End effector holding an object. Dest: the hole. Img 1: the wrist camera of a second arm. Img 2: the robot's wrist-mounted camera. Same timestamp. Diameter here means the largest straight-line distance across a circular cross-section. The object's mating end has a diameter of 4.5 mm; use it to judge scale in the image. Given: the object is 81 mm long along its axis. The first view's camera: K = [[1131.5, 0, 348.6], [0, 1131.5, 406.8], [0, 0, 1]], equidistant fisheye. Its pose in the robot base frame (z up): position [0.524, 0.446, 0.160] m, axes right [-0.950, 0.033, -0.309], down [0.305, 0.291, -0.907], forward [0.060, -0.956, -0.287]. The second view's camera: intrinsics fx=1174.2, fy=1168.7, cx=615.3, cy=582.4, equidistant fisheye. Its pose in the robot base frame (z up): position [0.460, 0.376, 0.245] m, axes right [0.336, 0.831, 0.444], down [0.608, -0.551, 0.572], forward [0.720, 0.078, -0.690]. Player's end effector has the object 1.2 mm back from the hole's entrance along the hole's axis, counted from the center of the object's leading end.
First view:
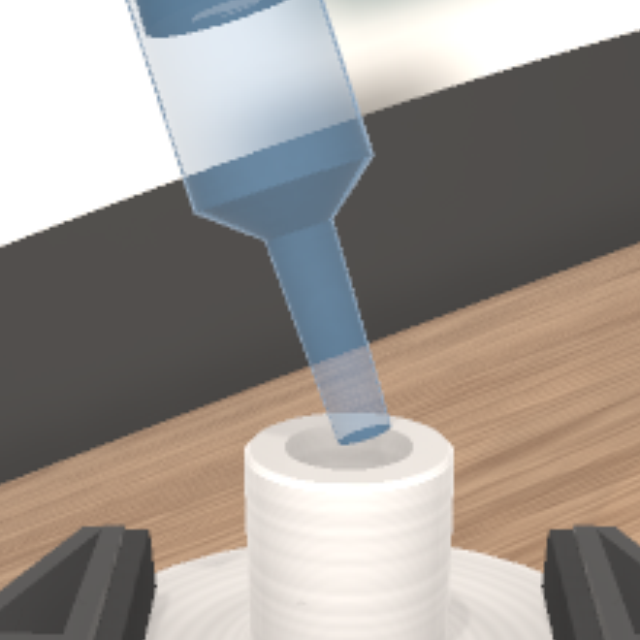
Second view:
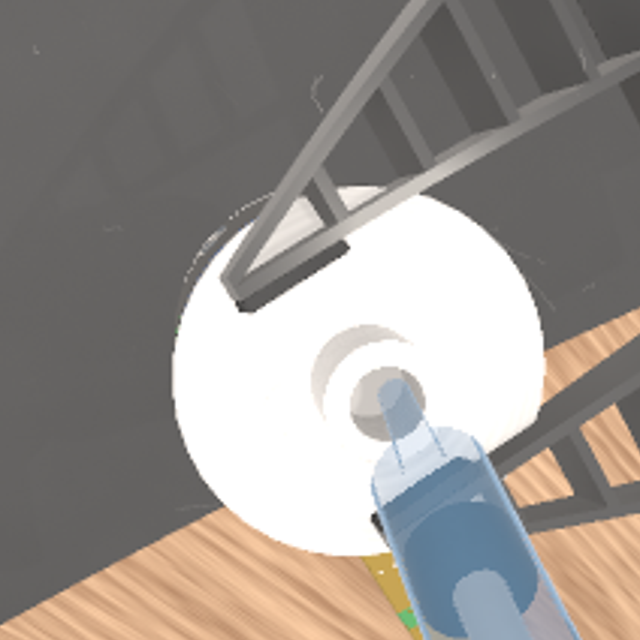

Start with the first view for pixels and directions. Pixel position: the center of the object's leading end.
(364, 434)

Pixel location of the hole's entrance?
(349, 445)

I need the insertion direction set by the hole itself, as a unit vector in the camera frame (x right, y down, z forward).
[0.00, 0.94, 0.33]

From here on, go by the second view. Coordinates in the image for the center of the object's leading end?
(393, 393)

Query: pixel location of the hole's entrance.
(387, 404)

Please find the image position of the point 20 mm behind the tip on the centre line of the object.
(438, 496)

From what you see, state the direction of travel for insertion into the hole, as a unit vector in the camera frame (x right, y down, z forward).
[-0.35, -0.34, 0.87]

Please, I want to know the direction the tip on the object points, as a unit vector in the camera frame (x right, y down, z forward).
[-0.36, -0.62, 0.70]

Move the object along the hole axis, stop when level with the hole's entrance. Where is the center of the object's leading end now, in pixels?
(391, 391)

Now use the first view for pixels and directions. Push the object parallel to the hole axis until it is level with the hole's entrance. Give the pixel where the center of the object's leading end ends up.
(364, 451)

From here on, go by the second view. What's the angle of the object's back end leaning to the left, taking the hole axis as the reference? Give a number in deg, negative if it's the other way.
-2

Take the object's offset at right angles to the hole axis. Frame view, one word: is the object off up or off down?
up

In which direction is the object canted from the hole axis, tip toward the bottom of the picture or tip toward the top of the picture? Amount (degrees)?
19 degrees up

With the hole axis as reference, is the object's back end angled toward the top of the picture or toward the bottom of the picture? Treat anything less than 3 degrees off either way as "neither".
down

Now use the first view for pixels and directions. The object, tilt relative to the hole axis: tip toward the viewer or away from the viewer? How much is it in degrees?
7 degrees toward

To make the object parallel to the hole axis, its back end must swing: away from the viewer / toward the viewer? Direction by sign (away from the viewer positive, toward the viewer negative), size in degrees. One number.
-7
